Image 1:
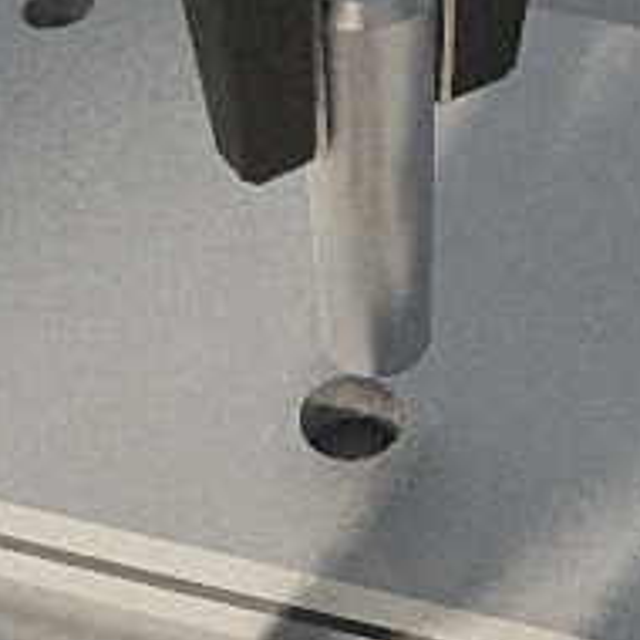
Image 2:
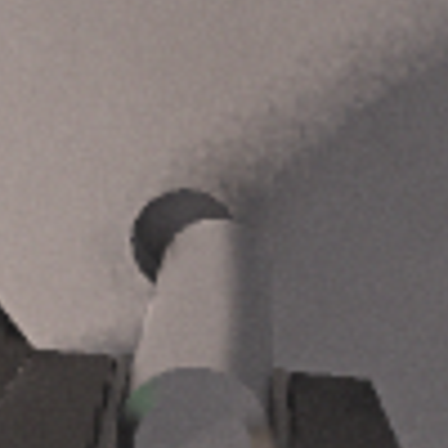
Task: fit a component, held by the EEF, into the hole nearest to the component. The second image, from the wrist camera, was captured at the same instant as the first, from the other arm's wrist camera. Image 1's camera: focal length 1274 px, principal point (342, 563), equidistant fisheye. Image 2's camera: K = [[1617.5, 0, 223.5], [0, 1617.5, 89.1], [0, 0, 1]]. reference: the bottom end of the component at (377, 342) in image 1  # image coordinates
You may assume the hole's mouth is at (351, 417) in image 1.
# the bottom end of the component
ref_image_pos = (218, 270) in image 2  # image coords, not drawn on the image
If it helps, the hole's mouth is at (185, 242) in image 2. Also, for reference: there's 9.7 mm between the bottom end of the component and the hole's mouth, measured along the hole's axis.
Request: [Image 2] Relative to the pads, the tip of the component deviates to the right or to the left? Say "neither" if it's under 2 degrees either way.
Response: neither

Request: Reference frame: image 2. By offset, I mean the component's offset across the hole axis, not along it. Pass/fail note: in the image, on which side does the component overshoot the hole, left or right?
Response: Right

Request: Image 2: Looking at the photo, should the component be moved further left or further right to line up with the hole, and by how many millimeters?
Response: Further left, 3.4 mm

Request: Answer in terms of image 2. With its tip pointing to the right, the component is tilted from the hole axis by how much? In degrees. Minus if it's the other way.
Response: +1

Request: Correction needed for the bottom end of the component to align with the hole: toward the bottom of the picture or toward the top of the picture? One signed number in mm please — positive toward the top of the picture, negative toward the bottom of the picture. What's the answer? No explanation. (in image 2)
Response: +0.1
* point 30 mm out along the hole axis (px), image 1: (342, 212)
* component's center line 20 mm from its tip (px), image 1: (371, 199)
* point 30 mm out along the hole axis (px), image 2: (170, 336)
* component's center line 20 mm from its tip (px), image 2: (208, 337)
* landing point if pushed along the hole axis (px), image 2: (219, 243)
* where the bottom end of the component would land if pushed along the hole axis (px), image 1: (378, 401)
